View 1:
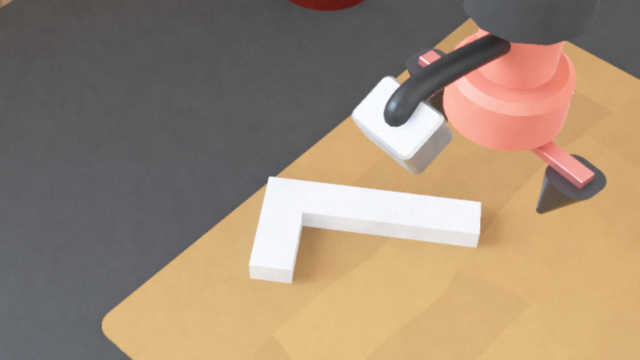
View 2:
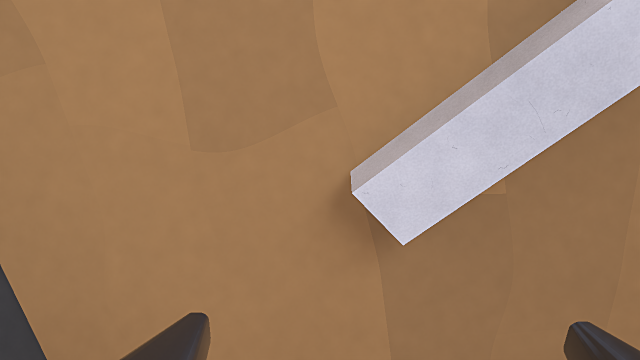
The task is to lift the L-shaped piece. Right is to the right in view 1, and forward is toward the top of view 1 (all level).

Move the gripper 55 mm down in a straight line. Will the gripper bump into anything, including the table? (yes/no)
no
